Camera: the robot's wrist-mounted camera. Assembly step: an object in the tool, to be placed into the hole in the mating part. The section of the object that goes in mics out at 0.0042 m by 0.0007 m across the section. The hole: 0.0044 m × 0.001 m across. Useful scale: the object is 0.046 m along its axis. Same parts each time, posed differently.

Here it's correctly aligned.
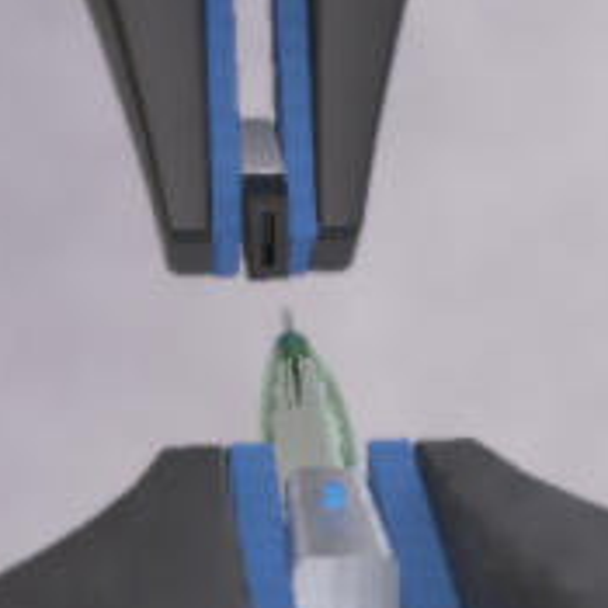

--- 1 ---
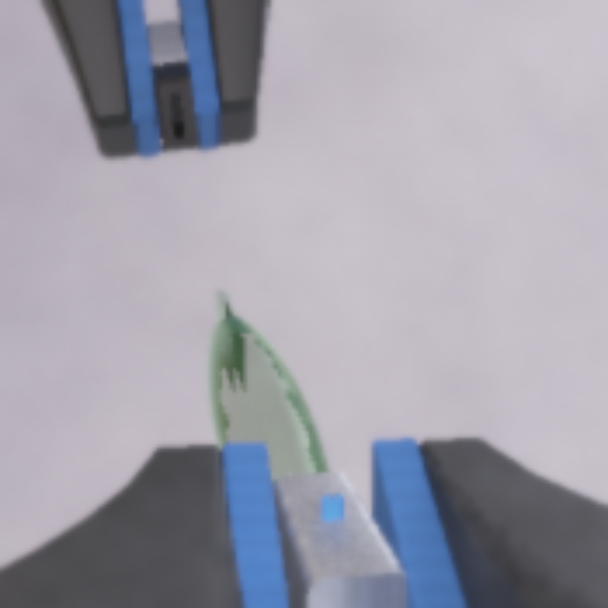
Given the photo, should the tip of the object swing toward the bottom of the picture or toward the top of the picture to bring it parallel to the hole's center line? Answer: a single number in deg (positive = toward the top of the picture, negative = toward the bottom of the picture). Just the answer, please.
-2.1
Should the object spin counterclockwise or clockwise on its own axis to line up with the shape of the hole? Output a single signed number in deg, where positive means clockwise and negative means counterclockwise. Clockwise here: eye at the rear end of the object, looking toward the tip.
-5.2
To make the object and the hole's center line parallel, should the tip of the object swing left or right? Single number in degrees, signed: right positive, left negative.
4.4
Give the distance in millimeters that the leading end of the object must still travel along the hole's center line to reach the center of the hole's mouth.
56.9 mm

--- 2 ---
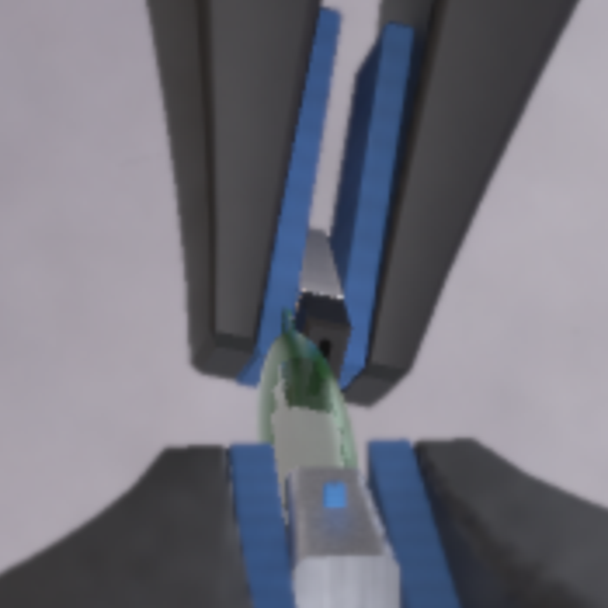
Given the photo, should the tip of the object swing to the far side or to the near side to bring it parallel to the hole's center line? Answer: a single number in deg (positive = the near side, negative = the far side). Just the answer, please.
0.0
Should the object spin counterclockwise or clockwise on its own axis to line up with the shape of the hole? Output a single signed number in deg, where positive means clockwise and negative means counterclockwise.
13.6
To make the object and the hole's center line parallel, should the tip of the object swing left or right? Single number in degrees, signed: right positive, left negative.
0.0
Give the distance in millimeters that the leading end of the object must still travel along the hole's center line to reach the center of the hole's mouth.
11.2 mm

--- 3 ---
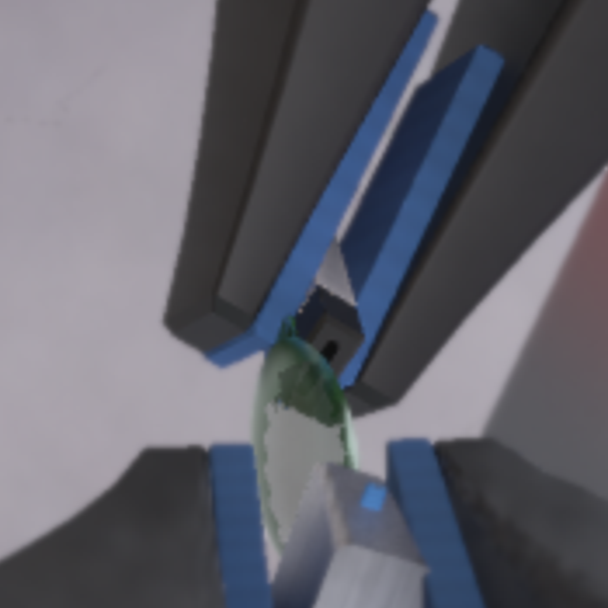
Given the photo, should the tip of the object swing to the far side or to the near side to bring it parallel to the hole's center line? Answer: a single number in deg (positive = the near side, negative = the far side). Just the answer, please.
0.7
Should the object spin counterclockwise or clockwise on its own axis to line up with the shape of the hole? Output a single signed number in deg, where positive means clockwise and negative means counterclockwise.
14.0
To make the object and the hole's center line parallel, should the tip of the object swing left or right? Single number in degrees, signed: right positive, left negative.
0.7
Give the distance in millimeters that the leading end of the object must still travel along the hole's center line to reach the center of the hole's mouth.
0.2 mm

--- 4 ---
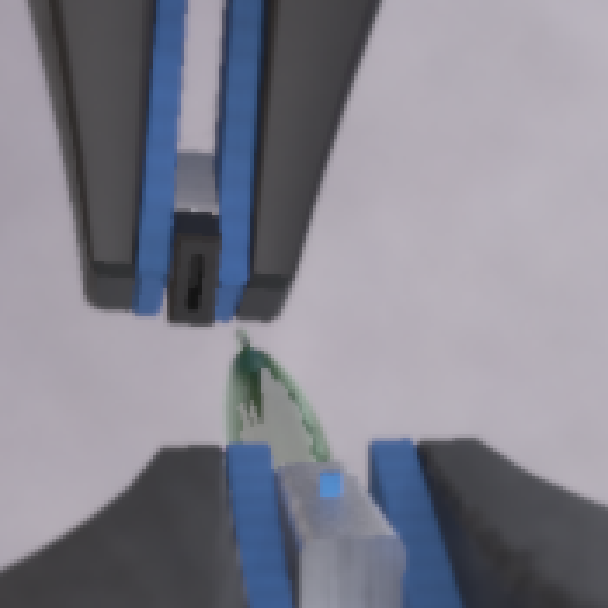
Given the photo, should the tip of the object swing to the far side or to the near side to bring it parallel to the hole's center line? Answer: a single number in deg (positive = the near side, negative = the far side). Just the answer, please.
2.1
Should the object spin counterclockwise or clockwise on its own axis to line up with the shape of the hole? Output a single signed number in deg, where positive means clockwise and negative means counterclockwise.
6.2
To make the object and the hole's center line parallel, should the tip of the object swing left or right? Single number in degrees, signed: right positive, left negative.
4.4
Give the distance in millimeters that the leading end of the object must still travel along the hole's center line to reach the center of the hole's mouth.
12.1 mm

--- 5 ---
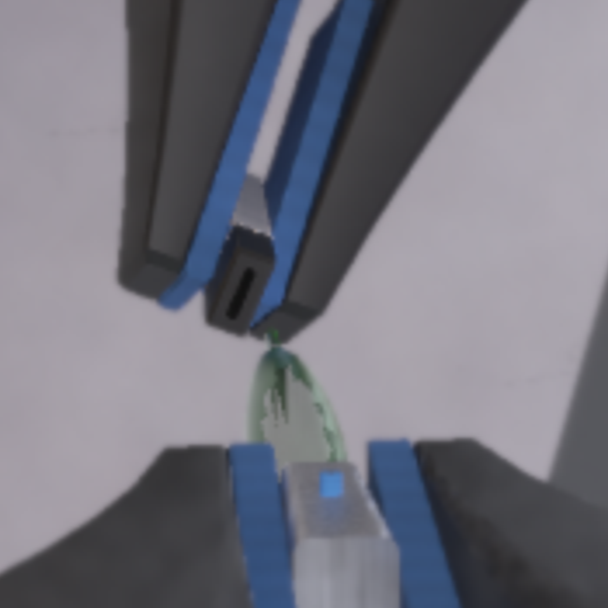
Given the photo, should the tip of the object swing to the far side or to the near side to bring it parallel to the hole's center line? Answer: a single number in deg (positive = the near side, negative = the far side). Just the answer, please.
2.6
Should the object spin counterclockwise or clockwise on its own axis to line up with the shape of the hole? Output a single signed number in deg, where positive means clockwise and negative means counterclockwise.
22.7
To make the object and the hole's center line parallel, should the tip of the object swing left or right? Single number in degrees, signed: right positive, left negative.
1.6
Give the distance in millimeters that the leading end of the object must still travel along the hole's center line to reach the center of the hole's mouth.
22.5 mm

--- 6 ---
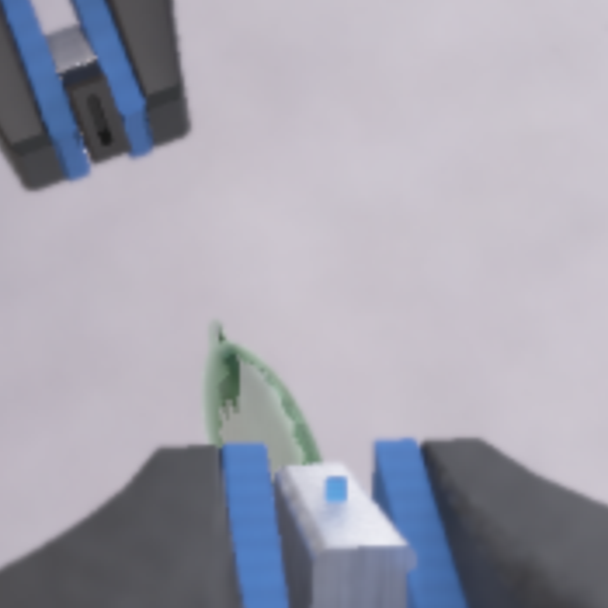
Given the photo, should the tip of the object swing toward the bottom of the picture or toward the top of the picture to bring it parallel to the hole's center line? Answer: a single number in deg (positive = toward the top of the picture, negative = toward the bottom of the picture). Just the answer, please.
-0.7
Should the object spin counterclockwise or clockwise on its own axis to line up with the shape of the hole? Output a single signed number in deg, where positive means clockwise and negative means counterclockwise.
-19.6
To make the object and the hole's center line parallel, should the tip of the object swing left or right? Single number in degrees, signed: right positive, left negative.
-0.2
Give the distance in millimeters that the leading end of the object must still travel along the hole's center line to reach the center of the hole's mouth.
Unclear when looking along the axis: roughly 21 to 40 mm. A side view would help.

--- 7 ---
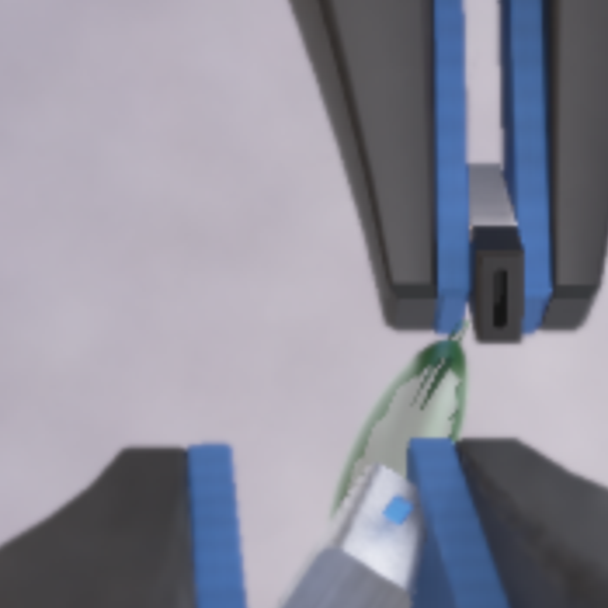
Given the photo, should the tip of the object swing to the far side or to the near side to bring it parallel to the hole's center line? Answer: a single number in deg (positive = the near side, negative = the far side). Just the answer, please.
2.7
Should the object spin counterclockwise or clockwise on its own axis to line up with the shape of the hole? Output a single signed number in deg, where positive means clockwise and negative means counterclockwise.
-30.8
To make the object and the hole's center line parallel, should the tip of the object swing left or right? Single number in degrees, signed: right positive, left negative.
-10.8
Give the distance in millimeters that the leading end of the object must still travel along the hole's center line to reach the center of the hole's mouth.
9.4 mm
